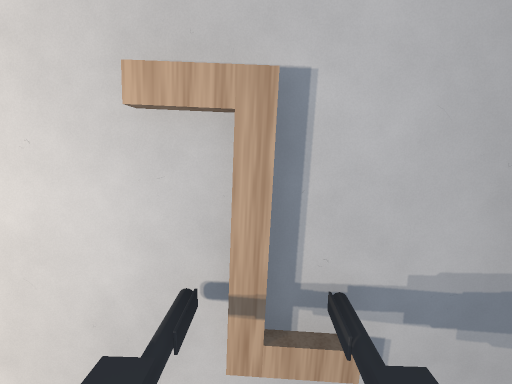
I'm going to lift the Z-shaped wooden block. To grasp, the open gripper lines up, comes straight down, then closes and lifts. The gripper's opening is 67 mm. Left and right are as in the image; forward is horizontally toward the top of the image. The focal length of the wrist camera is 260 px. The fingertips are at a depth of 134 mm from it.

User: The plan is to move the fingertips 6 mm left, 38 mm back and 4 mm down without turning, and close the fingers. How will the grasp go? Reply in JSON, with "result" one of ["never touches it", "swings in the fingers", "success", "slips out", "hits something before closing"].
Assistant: {"result": "hits something before closing"}

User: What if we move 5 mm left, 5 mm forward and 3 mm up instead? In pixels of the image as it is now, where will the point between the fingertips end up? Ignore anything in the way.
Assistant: (253, 293)

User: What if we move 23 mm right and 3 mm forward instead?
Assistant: (308, 294)
